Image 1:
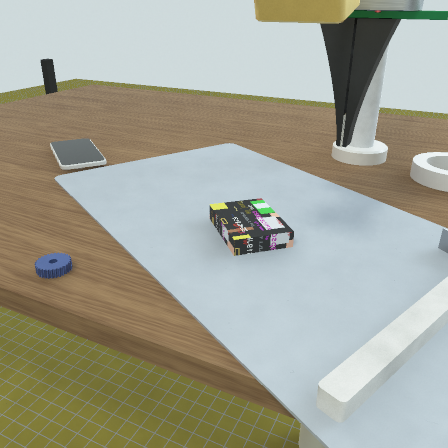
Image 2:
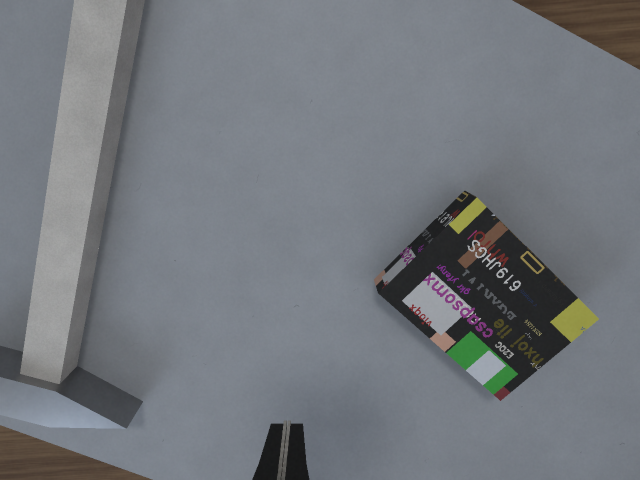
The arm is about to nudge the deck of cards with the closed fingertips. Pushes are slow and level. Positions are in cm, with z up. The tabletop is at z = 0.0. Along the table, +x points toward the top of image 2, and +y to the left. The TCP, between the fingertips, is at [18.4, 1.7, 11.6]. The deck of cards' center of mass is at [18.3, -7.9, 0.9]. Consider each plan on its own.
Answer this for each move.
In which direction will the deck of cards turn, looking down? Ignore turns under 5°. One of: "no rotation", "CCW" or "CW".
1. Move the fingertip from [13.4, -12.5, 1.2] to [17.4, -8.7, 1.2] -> no rotation
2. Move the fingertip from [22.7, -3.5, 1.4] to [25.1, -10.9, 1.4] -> CW
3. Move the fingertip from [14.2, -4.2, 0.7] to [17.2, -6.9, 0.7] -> no rotation
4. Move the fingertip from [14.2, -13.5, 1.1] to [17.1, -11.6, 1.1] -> CCW
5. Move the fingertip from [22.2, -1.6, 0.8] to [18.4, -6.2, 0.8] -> CCW
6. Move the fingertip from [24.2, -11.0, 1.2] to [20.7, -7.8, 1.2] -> CCW
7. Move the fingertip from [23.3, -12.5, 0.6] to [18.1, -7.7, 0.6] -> no rotation
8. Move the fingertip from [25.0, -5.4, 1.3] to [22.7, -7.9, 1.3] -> CW
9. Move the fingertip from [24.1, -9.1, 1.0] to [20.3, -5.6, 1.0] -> CCW
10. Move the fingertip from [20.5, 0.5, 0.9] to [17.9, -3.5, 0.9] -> CCW
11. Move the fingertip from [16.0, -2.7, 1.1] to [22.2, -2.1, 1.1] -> CW
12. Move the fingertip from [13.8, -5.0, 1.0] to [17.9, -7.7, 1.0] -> no rotation
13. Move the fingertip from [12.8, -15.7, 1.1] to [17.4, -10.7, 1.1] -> CCW
